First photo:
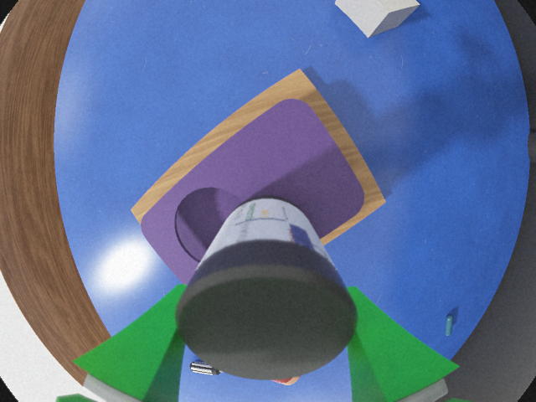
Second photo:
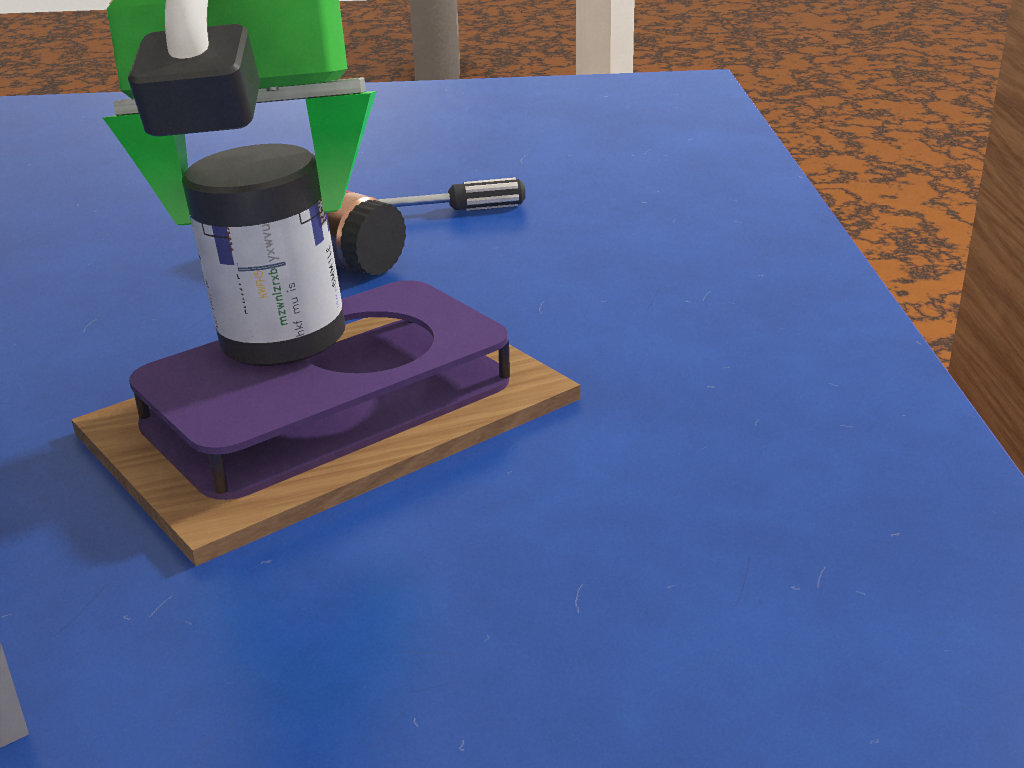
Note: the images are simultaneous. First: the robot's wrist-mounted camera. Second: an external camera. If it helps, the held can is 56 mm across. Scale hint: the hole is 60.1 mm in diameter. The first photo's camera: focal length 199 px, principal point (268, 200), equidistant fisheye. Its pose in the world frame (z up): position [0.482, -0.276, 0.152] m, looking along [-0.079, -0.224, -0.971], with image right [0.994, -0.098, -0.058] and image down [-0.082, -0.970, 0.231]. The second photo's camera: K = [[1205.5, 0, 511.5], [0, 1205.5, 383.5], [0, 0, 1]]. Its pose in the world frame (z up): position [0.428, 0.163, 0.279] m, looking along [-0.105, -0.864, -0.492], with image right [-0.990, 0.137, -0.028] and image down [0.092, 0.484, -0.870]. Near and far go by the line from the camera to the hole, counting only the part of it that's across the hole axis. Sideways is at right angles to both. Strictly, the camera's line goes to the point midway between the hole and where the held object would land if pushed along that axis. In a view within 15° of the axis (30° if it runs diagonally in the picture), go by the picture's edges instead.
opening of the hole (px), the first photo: (213, 231)
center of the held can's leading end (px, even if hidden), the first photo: (267, 237)
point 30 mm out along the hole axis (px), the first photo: (196, 251)
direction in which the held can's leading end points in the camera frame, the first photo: [0.00, -0.23, 0.97]
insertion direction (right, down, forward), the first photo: [0.06, -0.23, 0.97]
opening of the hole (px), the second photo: (366, 340)
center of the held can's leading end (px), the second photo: (283, 337)
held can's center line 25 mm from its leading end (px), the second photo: (273, 286)
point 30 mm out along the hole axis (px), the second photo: (360, 279)
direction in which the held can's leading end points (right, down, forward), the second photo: [0.08, 0.87, 0.49]
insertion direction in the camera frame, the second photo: [0.03, 0.87, 0.49]
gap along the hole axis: 2.5 mm
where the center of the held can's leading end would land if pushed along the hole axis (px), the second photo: (284, 342)
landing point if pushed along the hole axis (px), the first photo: (267, 235)
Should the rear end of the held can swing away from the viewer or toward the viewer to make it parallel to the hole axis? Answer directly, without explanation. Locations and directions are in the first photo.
away
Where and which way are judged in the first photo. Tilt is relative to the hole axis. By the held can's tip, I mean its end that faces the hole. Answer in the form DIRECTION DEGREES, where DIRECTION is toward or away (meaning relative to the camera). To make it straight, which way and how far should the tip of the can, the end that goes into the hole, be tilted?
toward 2
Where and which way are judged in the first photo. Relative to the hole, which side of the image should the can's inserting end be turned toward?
Right
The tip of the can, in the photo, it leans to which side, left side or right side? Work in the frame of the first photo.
left
